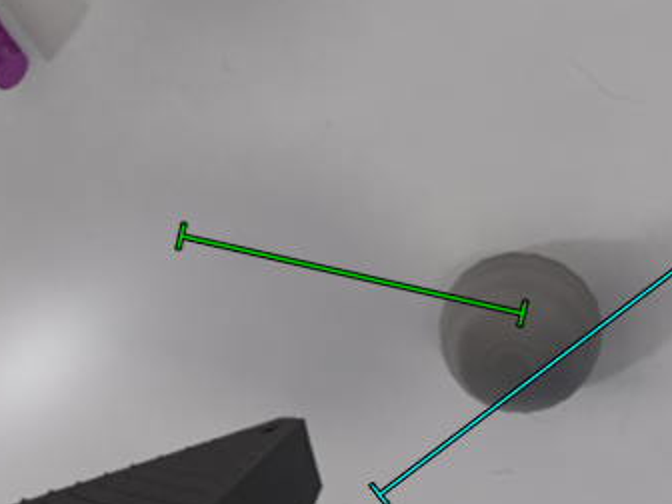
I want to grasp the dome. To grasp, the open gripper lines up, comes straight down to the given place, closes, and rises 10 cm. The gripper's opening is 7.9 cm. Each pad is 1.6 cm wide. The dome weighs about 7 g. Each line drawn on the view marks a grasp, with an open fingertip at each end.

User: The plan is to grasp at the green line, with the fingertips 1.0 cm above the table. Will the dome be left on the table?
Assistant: Yes
